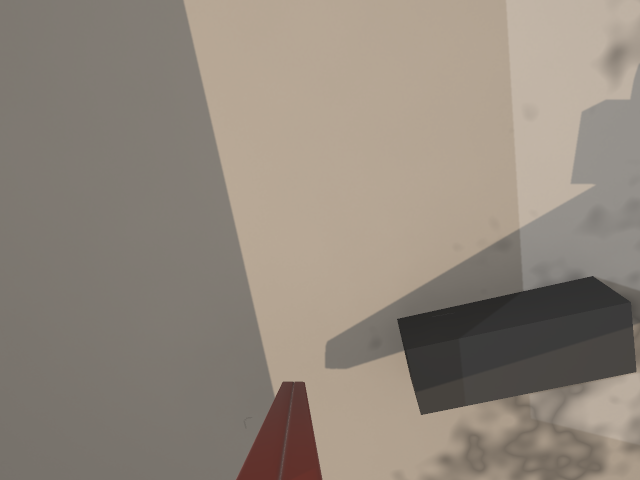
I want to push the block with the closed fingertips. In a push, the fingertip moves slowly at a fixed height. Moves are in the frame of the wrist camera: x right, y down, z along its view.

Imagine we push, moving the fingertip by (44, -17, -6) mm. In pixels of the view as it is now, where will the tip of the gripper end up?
(448, 340)

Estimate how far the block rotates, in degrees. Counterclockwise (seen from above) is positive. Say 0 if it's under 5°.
-12

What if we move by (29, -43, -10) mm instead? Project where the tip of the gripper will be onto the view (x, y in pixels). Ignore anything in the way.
(396, 249)

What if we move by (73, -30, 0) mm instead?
(539, 292)
